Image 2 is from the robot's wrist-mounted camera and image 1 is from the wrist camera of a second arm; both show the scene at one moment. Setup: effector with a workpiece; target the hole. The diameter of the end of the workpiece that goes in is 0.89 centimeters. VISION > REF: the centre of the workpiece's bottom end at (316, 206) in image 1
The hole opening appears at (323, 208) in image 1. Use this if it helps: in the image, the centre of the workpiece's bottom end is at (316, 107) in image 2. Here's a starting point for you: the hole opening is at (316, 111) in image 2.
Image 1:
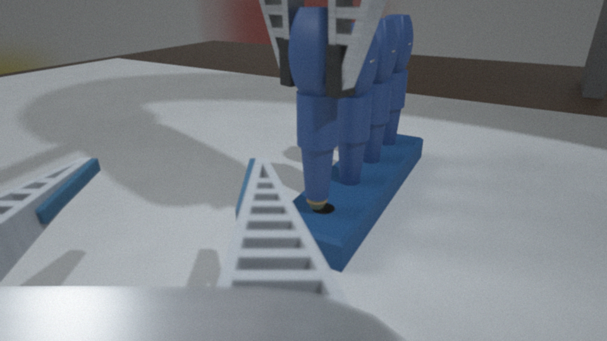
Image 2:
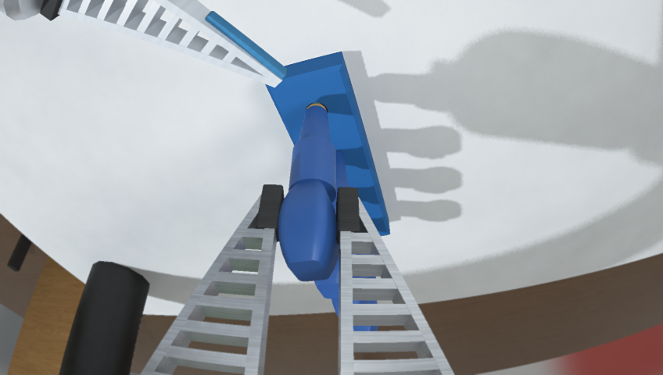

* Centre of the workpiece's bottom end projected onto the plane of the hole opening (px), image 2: (316, 103)
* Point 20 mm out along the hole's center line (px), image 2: (314, 139)
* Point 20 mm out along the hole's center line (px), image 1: (323, 167)

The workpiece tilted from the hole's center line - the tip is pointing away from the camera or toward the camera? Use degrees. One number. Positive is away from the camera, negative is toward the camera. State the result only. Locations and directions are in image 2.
-1.3
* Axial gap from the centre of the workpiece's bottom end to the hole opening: 2.7 mm

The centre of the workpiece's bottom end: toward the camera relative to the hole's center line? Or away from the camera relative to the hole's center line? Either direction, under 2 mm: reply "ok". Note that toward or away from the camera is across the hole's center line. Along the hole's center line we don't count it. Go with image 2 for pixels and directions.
Toward

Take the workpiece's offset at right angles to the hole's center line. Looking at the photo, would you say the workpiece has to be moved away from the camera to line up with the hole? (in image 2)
Yes
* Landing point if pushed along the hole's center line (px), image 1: (316, 211)

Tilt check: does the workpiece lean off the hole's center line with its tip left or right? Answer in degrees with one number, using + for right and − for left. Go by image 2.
-0.6
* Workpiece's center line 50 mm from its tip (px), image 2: (312, 194)
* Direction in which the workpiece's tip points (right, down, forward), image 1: [0.00, 0.91, 0.41]

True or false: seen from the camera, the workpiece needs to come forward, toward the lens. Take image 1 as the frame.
False

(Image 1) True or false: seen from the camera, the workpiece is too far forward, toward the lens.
True
